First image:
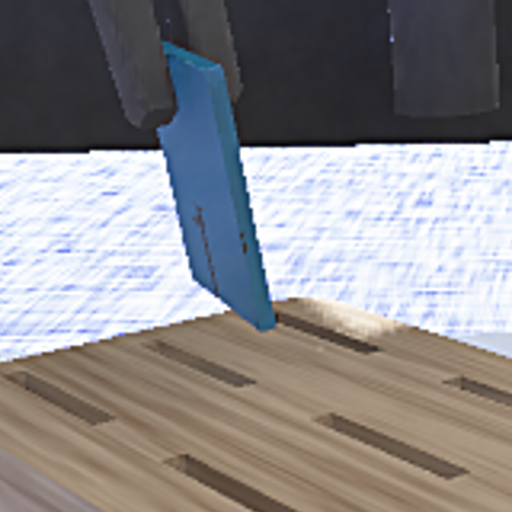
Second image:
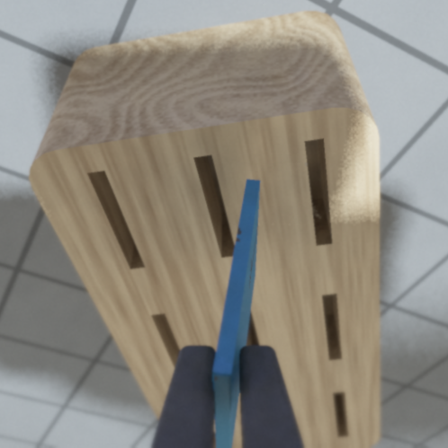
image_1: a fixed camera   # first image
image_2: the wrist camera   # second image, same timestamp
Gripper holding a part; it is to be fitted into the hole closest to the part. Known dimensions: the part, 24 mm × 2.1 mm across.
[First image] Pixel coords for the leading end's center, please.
(232,303)

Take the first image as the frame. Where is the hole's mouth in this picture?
(195,362)

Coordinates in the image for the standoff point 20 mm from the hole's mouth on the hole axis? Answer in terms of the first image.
(181,202)

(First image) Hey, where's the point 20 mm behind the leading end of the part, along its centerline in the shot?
(198,149)

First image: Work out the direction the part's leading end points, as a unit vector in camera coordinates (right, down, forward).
[0.14, 0.91, 0.39]

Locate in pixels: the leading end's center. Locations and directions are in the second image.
(251,230)

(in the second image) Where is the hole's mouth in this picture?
(217,210)

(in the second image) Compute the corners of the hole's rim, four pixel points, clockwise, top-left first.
(193,157), (211,154), (237,255), (221,257)

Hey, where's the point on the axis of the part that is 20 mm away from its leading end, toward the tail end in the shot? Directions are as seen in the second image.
(235,336)

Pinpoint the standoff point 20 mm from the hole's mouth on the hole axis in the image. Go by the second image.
(216,302)

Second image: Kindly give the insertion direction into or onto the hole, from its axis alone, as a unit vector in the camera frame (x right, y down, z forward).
[-0.01, -0.65, 0.76]

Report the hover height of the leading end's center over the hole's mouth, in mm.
6.3 mm

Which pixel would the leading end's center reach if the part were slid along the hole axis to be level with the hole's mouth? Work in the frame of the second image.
(250,204)

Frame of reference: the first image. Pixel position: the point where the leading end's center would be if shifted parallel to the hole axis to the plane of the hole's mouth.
(236,351)

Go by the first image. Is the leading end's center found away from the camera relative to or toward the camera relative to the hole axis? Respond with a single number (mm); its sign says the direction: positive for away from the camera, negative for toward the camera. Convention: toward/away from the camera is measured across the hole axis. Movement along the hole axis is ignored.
+3.1

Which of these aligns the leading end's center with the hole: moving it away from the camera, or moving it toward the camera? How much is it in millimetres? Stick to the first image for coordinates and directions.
Toward, 3.1 mm

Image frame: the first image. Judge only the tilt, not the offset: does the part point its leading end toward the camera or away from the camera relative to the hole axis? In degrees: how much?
Away, 6°

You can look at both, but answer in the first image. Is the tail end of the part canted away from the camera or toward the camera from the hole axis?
Toward

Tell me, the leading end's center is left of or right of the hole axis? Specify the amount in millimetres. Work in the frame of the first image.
Right, 5.1 mm

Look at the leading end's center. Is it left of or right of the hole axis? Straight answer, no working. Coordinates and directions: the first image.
Right

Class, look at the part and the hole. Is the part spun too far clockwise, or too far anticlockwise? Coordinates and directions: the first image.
clockwise

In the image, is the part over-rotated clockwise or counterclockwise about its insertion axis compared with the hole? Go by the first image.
clockwise

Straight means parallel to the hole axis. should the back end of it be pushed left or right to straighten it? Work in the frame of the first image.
right

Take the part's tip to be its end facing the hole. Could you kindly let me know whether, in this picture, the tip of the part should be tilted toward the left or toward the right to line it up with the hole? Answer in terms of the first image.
The tip should be tilted toward the left.

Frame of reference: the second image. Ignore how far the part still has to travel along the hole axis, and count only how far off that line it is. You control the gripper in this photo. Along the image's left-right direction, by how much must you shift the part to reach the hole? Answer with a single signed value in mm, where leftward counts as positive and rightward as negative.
+5.9 mm

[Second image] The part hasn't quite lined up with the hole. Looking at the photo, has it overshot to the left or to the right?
It has overshot to the right.
